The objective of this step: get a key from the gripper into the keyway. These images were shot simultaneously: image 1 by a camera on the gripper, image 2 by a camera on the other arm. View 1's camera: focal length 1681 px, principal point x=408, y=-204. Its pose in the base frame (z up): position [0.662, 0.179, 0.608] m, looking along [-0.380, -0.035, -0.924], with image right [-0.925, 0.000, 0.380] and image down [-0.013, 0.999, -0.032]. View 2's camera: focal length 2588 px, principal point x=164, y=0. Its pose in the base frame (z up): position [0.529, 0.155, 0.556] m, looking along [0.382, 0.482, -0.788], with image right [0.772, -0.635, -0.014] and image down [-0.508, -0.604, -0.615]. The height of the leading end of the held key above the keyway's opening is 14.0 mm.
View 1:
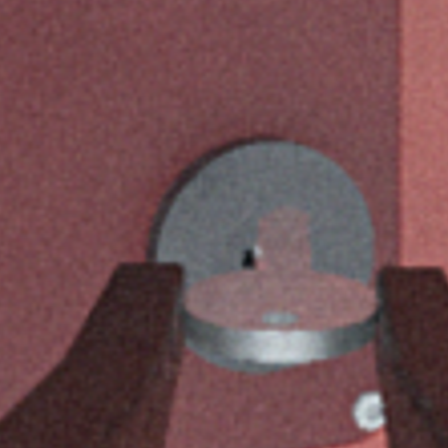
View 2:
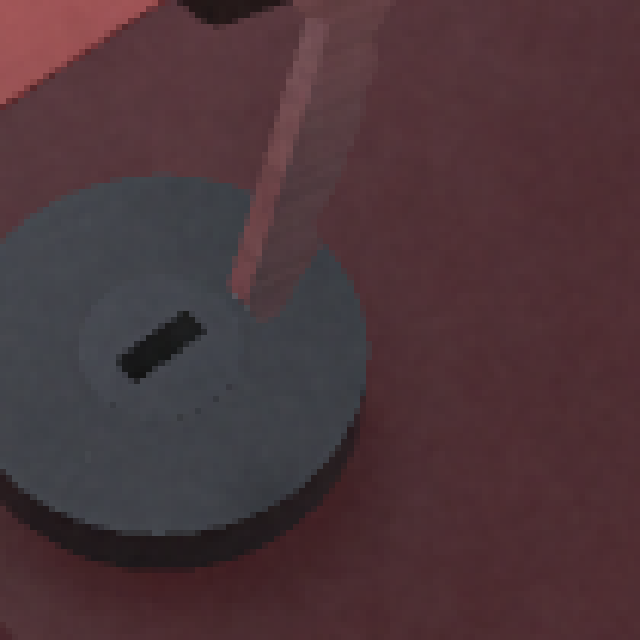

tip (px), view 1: x=283, y=214
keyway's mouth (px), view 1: x=267, y=257
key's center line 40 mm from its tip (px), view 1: x=280, y=316
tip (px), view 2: x=261, y=309
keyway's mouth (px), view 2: x=161, y=346
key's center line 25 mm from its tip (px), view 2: x=345, y=38
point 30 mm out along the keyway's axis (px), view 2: x=154, y=119
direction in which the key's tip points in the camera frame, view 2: [-0.20, 0.78, 0.60]
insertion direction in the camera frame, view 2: [0.01, 0.61, 0.79]
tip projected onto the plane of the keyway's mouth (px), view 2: x=258, y=406
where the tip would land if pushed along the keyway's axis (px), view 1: x=252, y=194
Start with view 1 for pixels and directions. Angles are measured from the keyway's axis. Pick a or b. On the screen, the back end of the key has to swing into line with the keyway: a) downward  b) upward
b
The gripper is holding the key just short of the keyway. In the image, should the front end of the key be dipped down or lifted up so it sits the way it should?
down
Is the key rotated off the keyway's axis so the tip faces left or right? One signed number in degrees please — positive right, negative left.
19
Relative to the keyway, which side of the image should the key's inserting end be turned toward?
Left
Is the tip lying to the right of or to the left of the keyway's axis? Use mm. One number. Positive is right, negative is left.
-2.3
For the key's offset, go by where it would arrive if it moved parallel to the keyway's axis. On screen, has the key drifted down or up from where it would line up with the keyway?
Up
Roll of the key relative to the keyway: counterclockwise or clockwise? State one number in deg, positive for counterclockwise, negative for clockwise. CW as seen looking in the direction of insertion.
-1
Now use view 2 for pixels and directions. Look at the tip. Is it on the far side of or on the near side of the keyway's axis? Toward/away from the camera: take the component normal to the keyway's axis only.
near side
